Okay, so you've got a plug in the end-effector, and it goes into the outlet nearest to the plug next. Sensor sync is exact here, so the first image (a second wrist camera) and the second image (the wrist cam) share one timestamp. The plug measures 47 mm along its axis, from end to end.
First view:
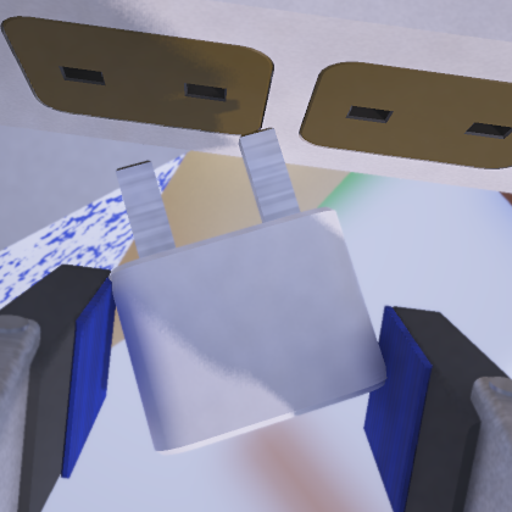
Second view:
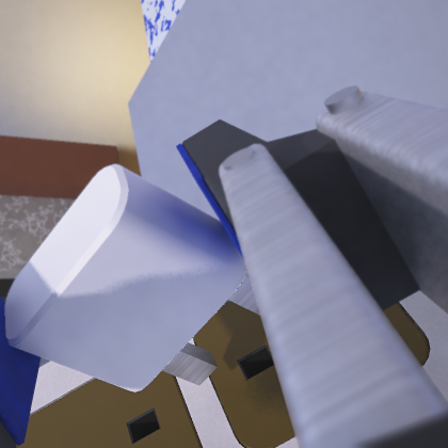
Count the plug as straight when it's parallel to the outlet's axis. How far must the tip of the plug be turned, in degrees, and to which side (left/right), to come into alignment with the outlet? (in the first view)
24 degrees, right
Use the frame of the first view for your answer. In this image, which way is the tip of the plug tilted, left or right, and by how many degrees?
Left, 24 degrees
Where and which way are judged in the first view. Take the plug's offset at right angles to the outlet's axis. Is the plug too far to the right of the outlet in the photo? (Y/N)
Y
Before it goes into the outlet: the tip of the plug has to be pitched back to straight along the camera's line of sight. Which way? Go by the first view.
Away from the lens
